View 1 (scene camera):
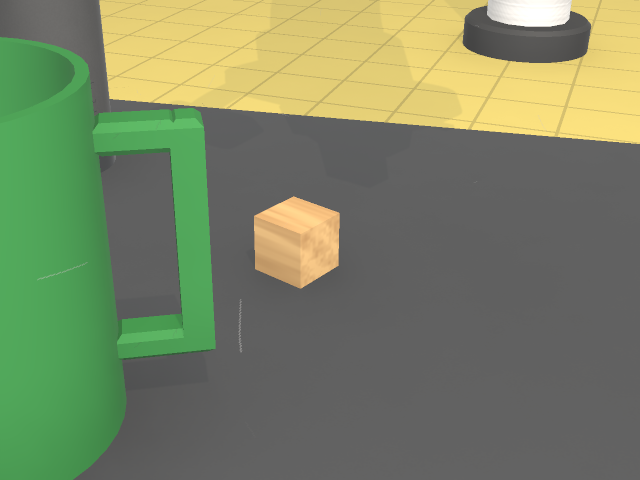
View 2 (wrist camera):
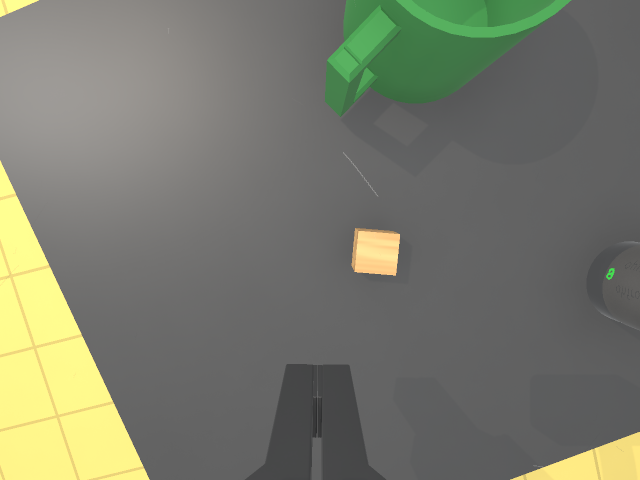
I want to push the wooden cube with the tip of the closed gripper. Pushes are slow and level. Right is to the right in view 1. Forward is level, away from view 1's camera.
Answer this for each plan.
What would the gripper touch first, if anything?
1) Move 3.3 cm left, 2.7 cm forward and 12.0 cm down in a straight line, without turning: The table
